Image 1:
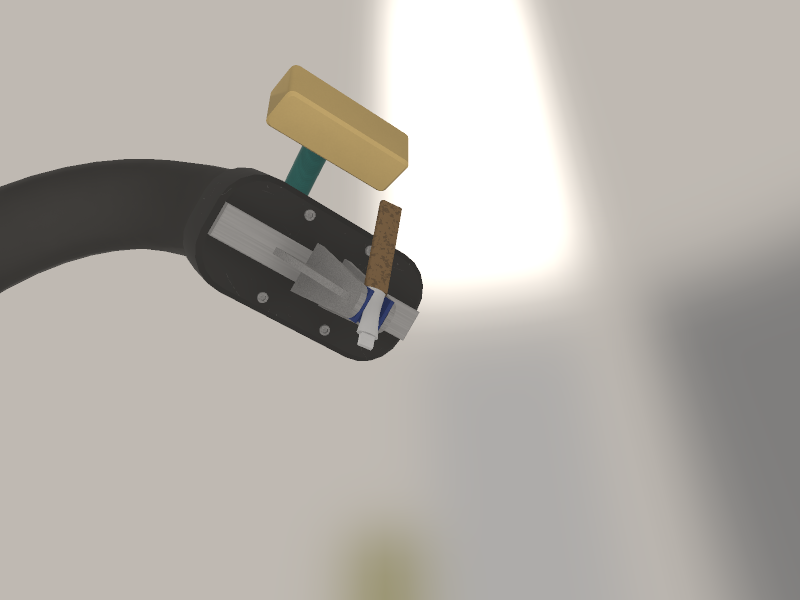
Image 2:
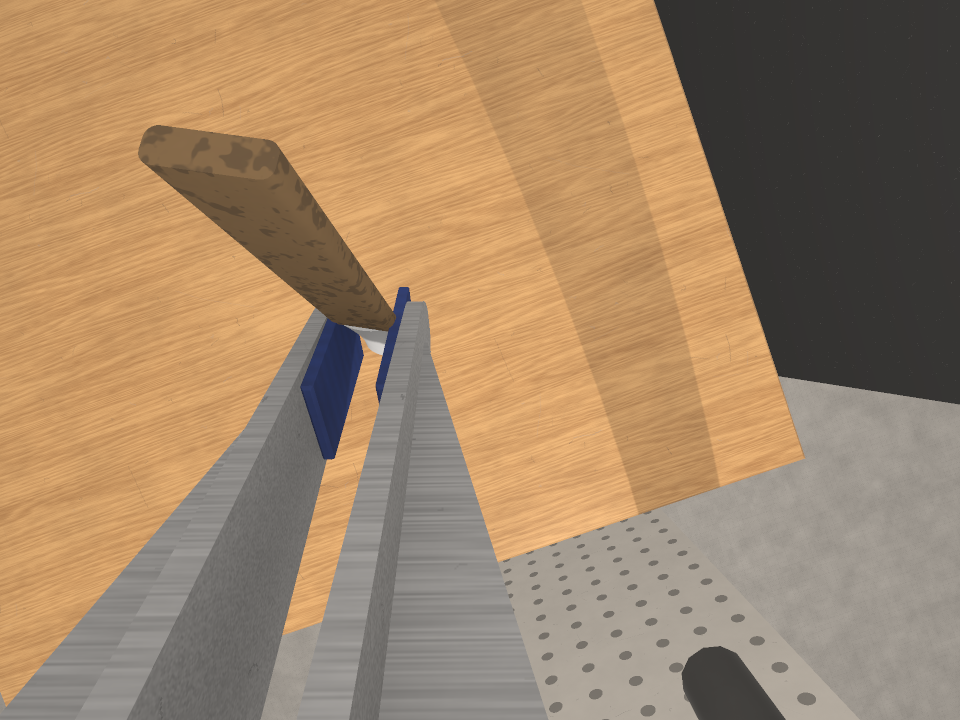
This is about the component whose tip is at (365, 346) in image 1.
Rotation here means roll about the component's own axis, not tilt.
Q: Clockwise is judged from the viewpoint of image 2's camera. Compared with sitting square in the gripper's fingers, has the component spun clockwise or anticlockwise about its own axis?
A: clockwise
